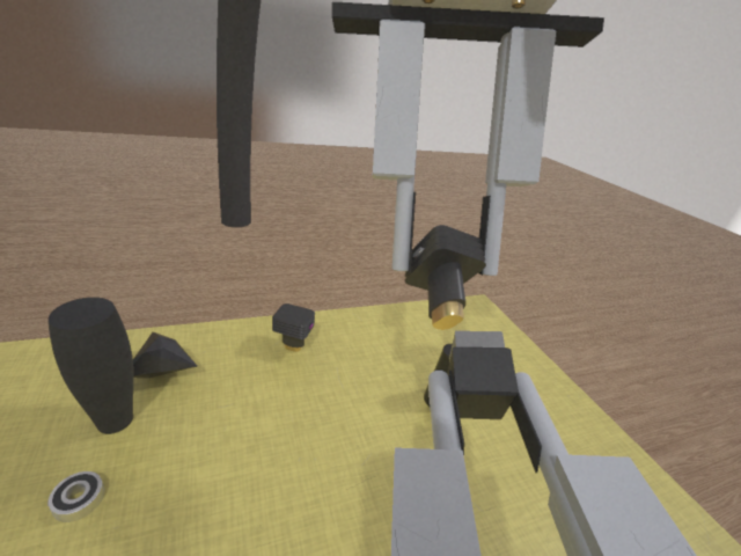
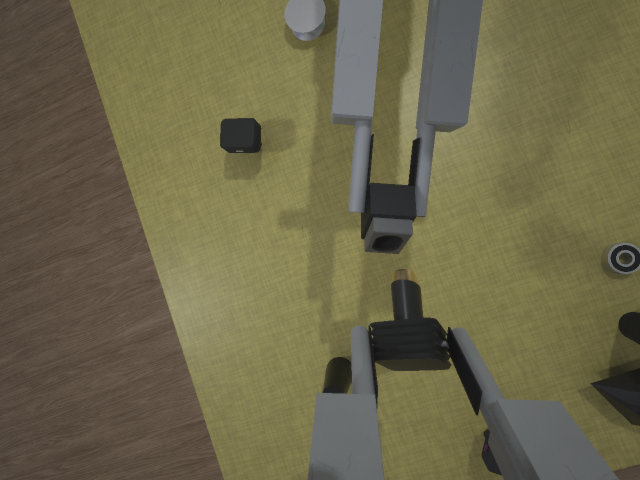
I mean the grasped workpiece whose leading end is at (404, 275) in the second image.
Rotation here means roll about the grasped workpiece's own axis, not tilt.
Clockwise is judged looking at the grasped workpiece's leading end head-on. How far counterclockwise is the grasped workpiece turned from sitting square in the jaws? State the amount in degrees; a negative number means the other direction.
-24
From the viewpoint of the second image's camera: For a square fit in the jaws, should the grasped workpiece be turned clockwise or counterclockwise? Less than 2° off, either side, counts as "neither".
Clockwise
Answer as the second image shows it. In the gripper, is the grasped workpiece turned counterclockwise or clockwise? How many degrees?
Counterclockwise, 24°
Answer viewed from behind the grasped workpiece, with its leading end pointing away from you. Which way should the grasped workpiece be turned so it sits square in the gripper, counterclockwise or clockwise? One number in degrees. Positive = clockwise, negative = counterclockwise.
24
